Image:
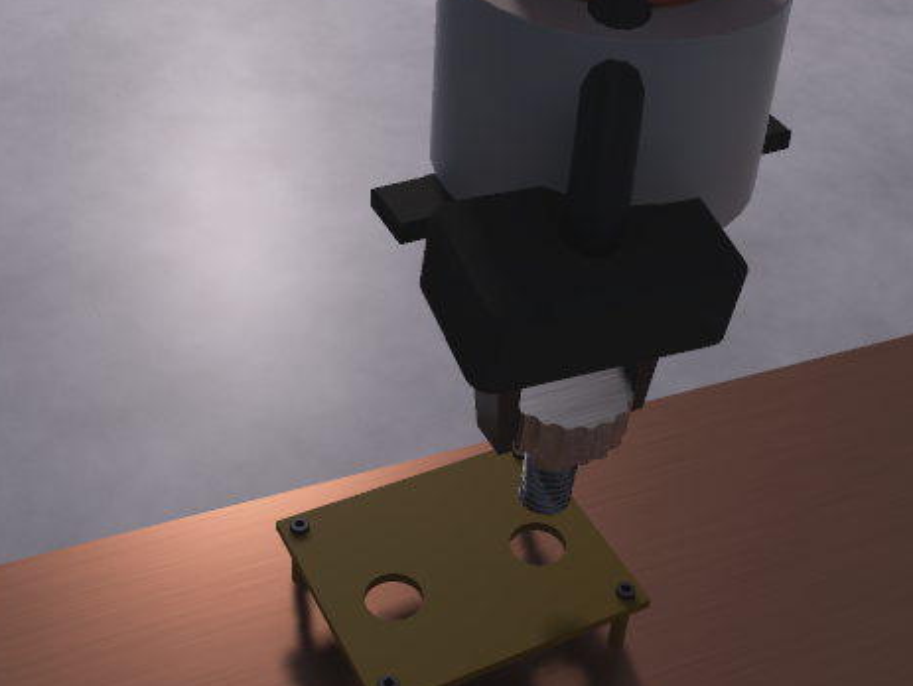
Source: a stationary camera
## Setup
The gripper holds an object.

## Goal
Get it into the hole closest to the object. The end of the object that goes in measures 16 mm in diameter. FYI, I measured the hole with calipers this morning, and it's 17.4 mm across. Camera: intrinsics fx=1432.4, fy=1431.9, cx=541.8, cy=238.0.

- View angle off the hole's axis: 42.4 deg
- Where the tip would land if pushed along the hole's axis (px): [537, 546]
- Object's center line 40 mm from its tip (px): [563, 398]
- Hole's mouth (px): [537, 543]
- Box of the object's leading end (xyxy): [520, 479, 567, 515]
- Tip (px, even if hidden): [544, 497]
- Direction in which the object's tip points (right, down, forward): [-0.14, 0.80, 0.58]
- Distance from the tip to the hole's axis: 1.1 mm
